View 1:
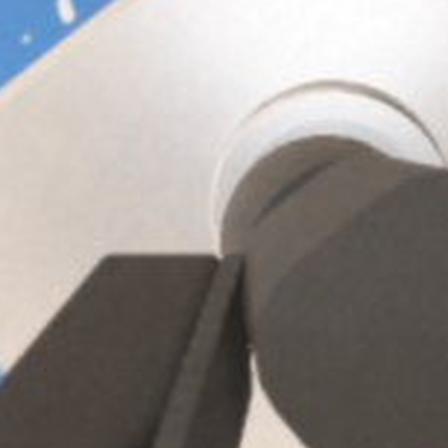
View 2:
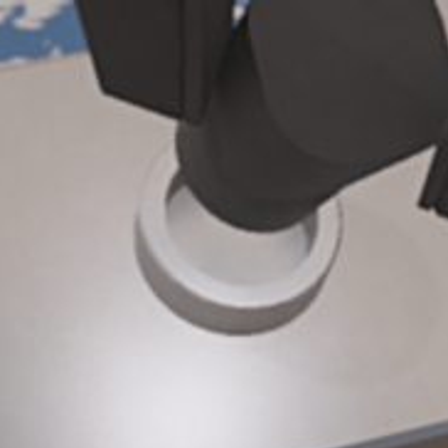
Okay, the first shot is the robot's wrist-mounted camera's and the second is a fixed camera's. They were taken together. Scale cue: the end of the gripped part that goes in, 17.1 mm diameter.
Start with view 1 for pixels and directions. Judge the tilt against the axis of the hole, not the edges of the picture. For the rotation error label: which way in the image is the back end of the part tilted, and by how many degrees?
Right, 13.4°

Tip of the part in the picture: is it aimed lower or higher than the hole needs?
higher

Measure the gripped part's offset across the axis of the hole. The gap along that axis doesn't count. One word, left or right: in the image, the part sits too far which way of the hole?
left

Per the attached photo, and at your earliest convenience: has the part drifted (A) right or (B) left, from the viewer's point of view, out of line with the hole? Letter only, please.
B
